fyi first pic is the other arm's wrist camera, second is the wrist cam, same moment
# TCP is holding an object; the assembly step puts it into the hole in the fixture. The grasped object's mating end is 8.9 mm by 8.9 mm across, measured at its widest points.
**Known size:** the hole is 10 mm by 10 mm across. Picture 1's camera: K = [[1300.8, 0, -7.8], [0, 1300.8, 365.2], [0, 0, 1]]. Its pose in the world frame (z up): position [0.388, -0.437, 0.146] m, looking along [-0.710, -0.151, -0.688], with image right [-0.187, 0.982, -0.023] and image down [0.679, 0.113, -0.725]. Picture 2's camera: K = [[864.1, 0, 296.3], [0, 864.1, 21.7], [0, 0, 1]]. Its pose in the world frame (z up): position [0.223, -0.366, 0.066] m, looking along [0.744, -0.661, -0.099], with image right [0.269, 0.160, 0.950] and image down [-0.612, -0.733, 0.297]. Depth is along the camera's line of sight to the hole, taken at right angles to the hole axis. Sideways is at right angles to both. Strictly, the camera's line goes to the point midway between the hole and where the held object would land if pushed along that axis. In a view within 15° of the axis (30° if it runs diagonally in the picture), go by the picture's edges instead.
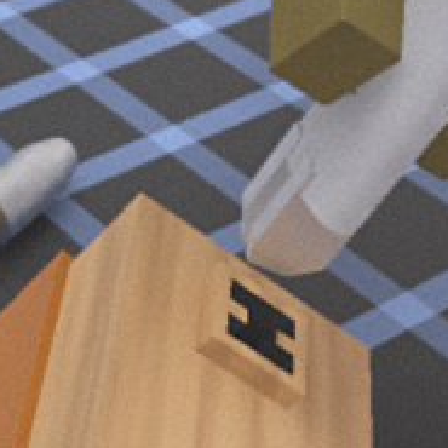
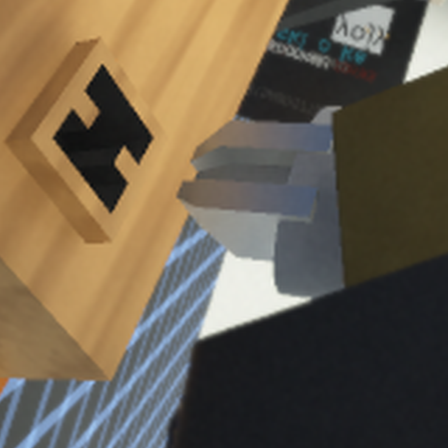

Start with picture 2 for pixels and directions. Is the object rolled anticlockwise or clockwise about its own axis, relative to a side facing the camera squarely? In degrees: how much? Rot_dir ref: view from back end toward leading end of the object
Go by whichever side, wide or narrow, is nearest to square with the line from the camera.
Clockwise, 29°
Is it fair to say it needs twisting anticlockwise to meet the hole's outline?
No
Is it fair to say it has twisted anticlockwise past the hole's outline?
Yes
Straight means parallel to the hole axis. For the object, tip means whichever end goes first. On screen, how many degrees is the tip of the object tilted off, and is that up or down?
9°, up
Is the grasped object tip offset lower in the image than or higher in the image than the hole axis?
Lower
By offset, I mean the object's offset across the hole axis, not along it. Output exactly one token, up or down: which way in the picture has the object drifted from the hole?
down
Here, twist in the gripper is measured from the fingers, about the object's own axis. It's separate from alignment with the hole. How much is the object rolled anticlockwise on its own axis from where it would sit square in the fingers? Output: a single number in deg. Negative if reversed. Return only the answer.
0
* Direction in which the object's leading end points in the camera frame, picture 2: [-0.90, 0.02, 0.43]
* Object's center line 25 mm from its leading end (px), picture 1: (402,79)
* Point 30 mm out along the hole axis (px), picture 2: (404,95)
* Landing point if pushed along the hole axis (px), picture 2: (134,193)
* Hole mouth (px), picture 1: (262,326)
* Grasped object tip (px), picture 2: (198,186)
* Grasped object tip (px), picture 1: (264,254)
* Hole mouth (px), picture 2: (106,137)
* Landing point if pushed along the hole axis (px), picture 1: (220,291)
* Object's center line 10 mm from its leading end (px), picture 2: (295,194)
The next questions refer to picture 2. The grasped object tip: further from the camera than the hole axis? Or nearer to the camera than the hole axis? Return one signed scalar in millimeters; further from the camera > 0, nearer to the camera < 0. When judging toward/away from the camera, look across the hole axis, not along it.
3.3
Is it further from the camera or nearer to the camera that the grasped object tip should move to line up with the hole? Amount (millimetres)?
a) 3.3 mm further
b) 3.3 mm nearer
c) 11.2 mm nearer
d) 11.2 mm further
b
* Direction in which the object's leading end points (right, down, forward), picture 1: [-0.42, 0.65, 0.63]
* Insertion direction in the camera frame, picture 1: [-0.54, 0.53, 0.65]
